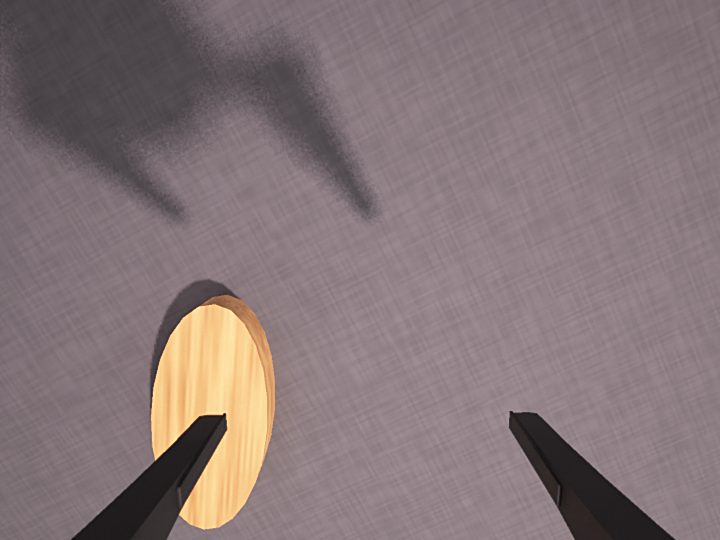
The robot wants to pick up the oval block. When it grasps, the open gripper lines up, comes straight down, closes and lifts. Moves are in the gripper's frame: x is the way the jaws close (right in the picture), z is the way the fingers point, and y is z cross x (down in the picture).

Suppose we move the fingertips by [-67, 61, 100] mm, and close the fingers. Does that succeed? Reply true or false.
false
